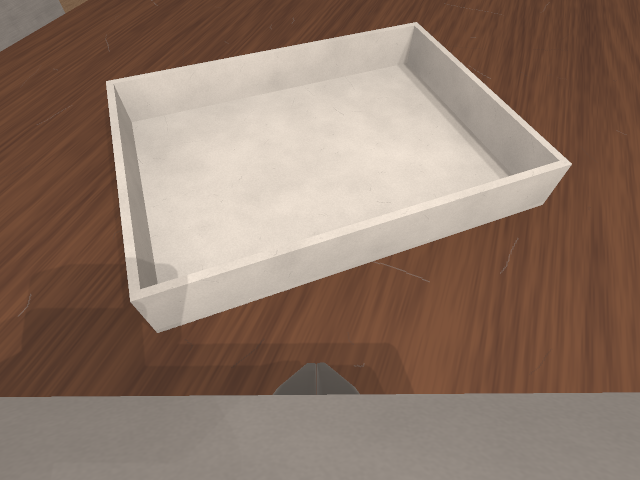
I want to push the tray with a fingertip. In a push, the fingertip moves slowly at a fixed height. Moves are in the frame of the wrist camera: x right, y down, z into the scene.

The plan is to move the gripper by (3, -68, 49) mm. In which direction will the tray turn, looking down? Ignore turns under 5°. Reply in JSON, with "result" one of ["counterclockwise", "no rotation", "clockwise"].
{"result": "no rotation"}

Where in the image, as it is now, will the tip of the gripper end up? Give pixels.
(323, 200)
